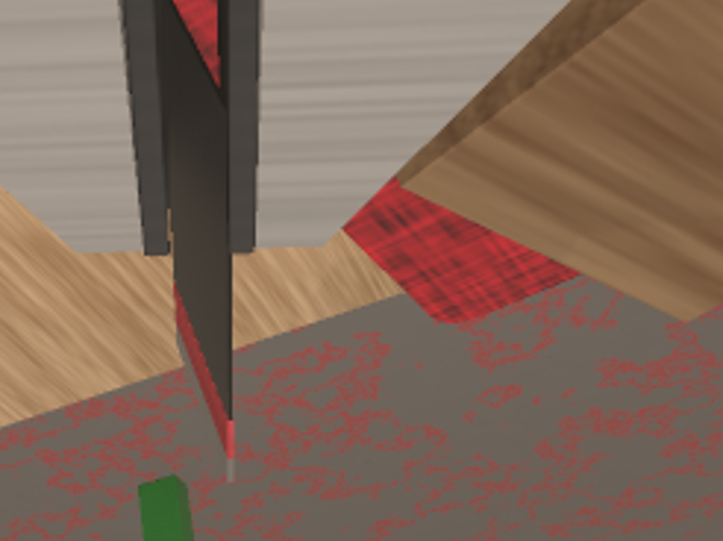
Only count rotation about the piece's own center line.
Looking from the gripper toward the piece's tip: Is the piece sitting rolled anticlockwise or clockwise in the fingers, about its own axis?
Anticlockwise

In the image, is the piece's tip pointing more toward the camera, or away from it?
Away

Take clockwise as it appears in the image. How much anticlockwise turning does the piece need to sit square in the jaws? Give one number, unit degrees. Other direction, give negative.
-16
